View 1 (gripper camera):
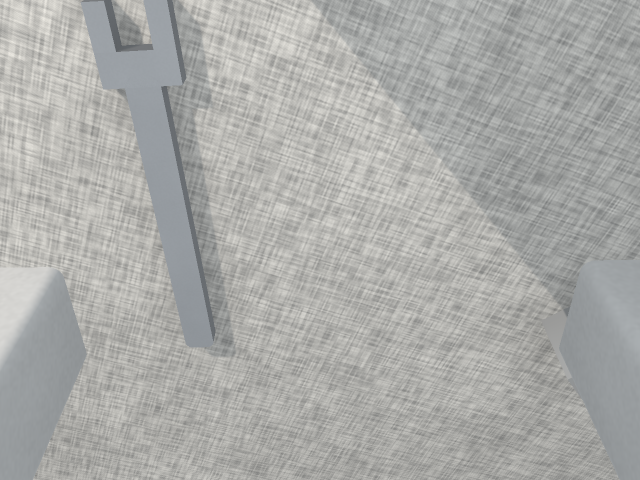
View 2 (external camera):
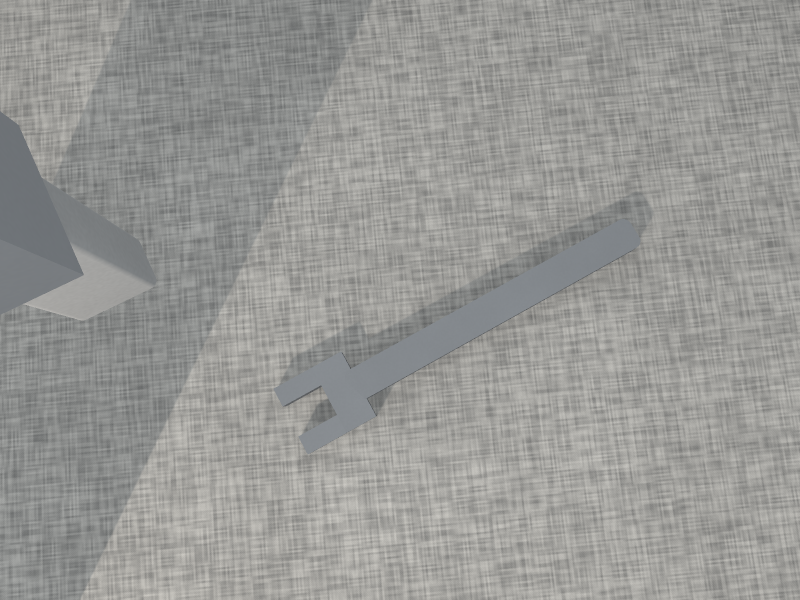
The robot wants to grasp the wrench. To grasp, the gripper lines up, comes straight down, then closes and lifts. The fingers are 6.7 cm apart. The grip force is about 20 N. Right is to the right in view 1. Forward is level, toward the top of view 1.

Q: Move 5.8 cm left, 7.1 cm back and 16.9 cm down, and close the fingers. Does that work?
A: Yes.

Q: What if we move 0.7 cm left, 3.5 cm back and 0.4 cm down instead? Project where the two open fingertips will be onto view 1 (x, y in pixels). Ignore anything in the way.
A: [86, 452] and [473, 447]

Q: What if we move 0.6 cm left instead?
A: [35, 313] and [525, 307]
